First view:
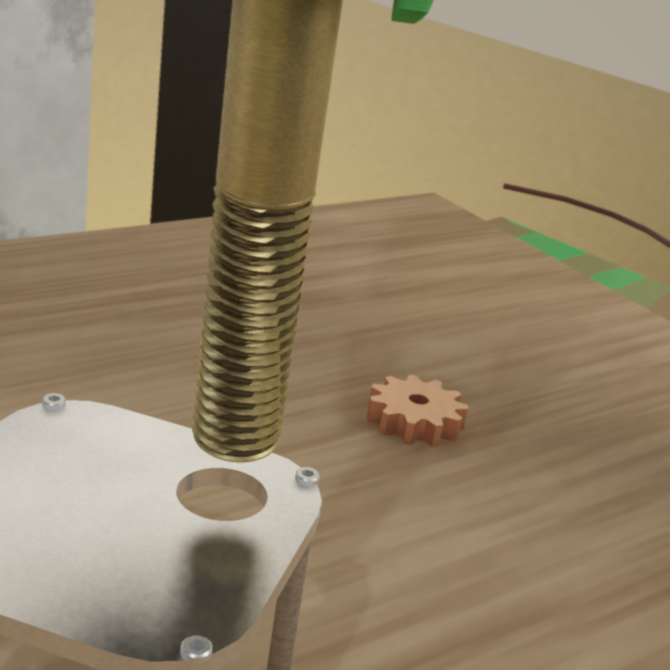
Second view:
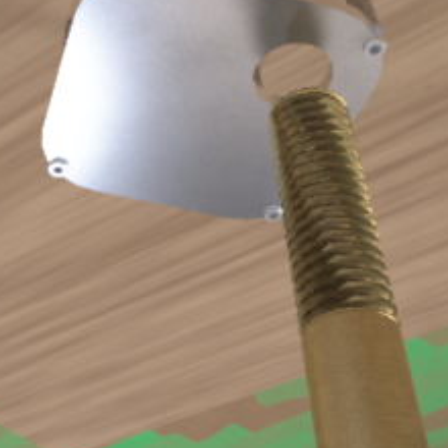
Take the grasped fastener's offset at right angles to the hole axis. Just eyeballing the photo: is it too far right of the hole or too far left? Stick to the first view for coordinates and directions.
It's too far right.
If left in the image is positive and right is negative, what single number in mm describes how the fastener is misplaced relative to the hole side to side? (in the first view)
-1.4 mm
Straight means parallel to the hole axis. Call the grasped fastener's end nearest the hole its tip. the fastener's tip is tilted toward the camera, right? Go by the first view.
no
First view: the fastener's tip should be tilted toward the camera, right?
yes
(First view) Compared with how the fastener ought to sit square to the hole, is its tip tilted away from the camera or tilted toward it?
Away from the camera
